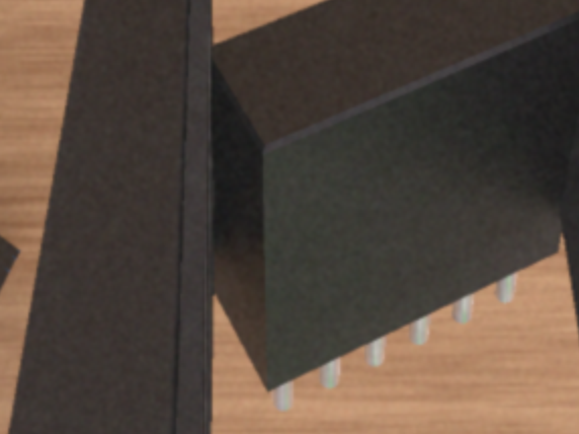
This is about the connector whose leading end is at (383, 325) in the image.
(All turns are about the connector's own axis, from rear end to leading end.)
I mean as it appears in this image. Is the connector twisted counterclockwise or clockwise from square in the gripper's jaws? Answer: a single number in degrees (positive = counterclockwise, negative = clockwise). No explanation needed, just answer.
26

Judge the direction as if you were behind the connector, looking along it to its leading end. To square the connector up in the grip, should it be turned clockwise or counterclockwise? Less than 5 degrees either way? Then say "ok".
clockwise

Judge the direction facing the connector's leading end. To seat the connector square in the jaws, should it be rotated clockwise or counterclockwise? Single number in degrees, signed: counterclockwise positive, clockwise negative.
26

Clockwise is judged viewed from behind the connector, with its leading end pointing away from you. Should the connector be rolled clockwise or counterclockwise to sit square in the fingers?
clockwise
